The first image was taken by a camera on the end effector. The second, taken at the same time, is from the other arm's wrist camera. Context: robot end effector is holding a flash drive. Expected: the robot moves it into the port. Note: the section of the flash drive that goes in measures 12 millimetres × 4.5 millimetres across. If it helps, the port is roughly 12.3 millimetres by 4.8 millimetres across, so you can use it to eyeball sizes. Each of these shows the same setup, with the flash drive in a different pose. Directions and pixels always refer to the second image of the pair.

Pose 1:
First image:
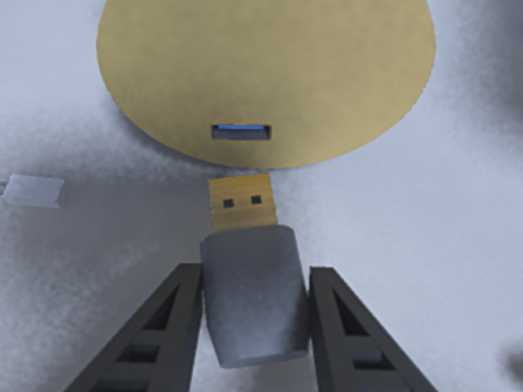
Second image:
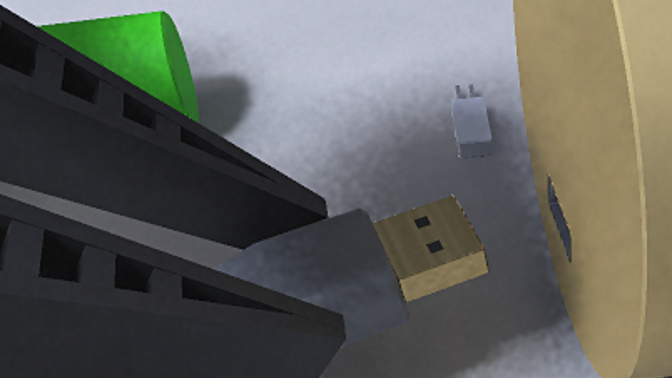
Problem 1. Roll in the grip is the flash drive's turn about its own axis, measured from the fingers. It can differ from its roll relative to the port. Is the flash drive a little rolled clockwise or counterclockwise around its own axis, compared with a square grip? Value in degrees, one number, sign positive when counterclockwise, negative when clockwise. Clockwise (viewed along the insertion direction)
0

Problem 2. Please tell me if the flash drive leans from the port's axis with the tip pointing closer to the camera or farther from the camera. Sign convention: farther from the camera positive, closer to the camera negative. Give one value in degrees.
4

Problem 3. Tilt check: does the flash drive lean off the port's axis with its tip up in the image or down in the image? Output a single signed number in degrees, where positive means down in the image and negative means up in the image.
-10
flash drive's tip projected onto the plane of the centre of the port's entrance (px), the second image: (559, 218)

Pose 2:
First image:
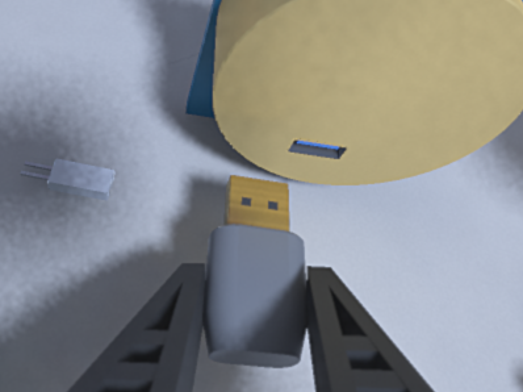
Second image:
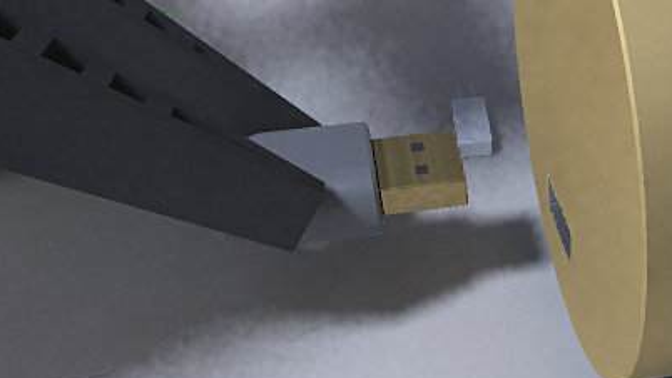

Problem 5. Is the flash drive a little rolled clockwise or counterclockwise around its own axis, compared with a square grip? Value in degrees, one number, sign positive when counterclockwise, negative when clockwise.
-14

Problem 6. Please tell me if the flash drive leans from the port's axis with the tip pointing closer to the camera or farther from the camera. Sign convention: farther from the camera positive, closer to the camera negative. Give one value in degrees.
-1

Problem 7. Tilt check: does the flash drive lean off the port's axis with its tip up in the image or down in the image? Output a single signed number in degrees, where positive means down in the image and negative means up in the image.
2
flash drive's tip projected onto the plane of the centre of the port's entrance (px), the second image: (536, 155)

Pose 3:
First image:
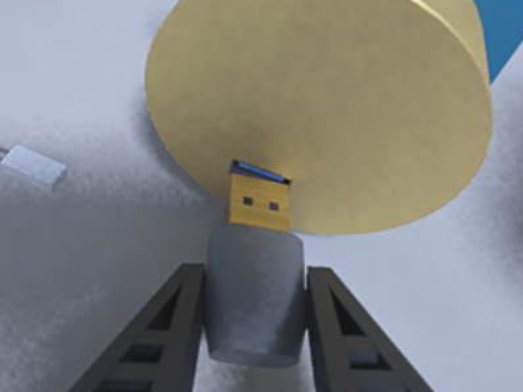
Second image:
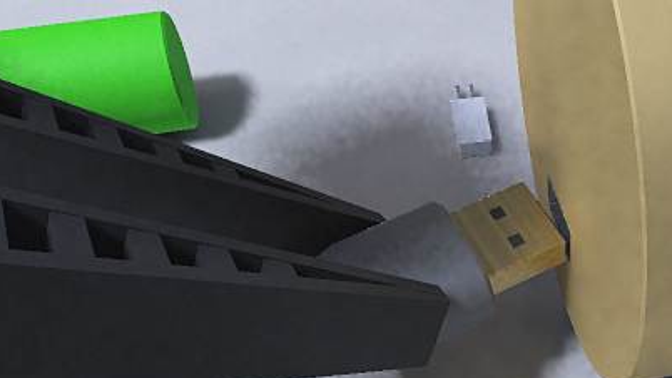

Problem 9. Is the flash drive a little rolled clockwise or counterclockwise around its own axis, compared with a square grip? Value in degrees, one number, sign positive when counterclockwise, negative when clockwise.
-20

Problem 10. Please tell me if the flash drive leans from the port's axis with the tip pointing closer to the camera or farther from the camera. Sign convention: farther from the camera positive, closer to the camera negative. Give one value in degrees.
8

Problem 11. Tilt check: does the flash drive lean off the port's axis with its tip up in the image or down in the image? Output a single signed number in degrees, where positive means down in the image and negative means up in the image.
-14
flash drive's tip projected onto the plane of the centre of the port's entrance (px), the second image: (559, 218)

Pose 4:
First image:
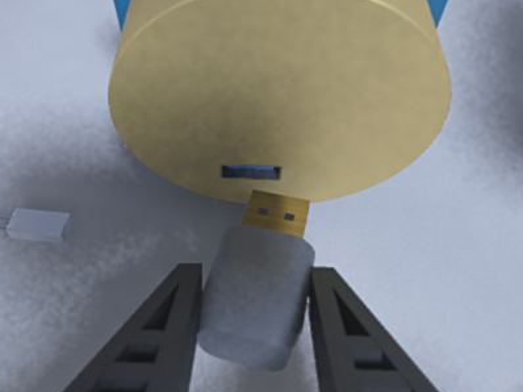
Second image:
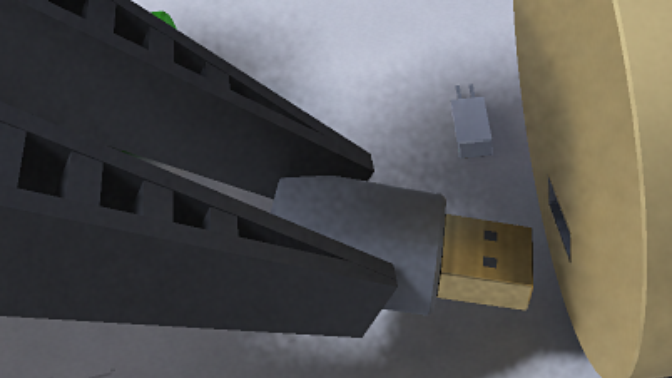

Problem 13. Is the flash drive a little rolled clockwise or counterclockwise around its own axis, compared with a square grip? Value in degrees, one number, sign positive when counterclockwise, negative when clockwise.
-1

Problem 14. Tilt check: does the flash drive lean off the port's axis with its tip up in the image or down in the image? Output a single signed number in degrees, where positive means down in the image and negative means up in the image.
18
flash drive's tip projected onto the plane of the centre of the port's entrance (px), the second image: (571, 261)

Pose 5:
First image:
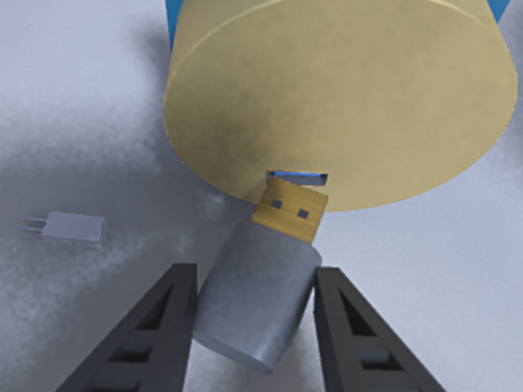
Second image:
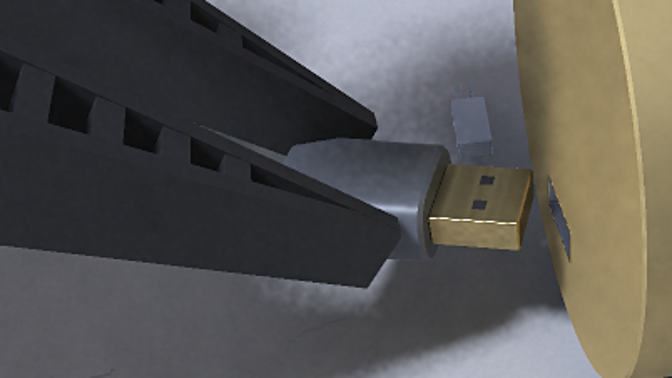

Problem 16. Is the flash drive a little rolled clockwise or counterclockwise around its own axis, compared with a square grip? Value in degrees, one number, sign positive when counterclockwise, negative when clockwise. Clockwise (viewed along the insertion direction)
0

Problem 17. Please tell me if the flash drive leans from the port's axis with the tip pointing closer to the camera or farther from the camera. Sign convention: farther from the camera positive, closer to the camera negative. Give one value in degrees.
-18

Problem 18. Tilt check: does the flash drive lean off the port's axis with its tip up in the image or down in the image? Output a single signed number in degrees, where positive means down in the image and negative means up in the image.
13
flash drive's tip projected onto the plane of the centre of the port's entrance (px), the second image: (559, 204)
